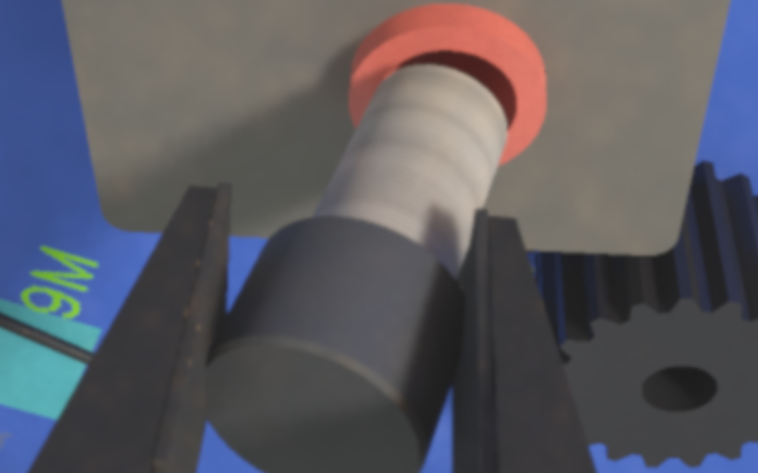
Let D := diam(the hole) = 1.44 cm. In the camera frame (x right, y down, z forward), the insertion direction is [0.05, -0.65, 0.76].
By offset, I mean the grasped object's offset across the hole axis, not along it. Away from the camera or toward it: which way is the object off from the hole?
toward

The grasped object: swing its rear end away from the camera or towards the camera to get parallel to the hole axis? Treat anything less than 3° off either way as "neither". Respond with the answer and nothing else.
neither

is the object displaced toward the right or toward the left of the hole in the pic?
toward the left

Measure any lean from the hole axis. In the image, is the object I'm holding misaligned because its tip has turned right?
Yes

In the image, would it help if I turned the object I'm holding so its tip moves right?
No

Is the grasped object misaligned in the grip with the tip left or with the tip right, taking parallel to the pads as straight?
Right
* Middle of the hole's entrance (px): (446, 104)
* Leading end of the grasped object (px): (438, 121)
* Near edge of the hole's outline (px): (448, 50)
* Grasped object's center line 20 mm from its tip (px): (378, 261)
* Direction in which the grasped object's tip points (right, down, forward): [0.29, -0.60, 0.74]
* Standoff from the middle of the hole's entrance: 3.3 mm
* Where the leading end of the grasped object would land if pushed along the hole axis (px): (439, 99)
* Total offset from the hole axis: 1.0 mm
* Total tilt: 14.3°
